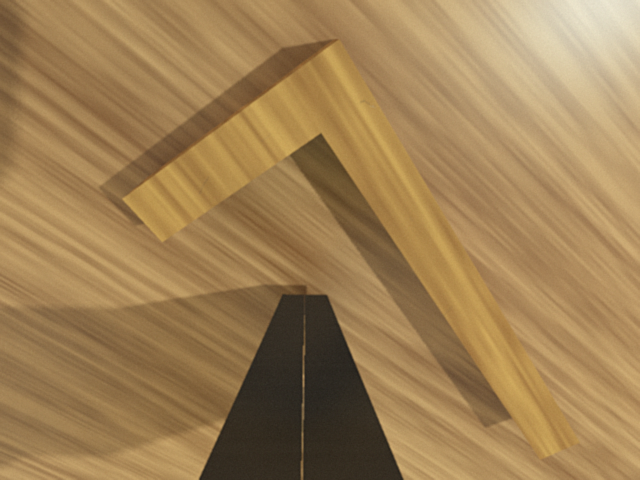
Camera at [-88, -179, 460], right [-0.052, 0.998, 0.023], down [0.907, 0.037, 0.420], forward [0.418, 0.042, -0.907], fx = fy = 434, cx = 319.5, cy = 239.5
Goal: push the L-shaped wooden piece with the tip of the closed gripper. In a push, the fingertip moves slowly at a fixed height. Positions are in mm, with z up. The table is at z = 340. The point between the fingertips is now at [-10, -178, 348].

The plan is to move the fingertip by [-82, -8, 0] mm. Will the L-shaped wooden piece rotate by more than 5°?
Yes

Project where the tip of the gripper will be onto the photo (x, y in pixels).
[281, 19]

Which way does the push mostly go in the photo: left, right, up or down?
up

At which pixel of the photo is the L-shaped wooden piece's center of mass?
[402, 253]

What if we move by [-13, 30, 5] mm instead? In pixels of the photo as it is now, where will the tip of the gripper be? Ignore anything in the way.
[408, 291]

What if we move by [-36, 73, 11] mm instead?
[590, 235]

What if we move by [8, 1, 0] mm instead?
[306, 337]

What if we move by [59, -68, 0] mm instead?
[110, 446]
